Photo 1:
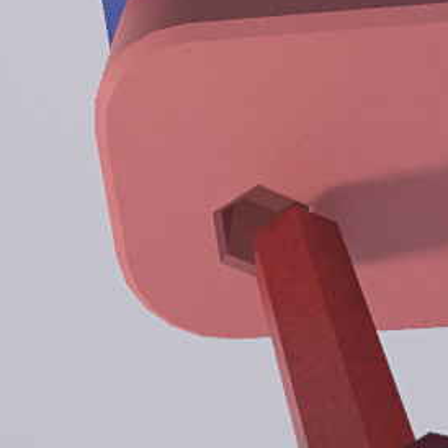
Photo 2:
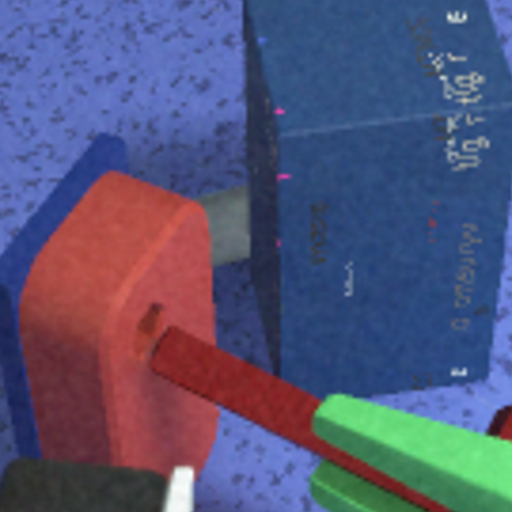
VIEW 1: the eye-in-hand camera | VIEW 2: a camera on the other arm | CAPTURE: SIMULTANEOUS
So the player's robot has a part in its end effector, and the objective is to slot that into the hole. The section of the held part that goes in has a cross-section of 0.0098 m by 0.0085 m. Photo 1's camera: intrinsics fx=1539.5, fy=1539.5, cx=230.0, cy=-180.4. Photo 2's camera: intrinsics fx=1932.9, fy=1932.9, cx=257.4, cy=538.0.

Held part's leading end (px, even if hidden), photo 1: [295, 246]
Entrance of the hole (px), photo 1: [267, 234]
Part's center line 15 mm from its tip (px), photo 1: [322, 334]
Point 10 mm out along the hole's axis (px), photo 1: [262, 295]
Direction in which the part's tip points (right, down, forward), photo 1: [-0.12, -0.27, 0.96]
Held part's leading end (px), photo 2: [159, 347]
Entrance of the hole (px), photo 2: [148, 331]
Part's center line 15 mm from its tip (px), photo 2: [235, 385]
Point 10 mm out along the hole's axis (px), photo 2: [198, 352]
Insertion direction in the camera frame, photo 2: [-0.88, -0.38, 0.28]
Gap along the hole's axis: 2.2 mm
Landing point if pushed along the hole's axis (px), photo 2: [149, 342]
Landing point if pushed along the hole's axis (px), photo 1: [296, 233]

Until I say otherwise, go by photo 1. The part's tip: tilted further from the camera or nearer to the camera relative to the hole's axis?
Further

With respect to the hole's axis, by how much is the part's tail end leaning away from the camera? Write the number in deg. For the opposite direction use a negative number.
-4

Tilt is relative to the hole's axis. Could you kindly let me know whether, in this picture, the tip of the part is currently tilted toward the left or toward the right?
The tip is tilted toward the left.

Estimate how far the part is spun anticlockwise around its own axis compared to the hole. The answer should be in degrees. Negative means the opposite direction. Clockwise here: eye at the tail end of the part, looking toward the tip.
-4

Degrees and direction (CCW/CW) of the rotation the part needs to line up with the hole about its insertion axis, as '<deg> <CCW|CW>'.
4 CCW

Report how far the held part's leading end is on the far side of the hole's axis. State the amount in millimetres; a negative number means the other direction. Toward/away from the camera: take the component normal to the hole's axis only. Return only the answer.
-0.4

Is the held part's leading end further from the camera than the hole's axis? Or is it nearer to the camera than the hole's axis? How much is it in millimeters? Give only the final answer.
0.4 mm nearer

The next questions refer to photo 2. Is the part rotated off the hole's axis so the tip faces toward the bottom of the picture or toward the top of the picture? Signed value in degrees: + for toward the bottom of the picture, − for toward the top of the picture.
-5
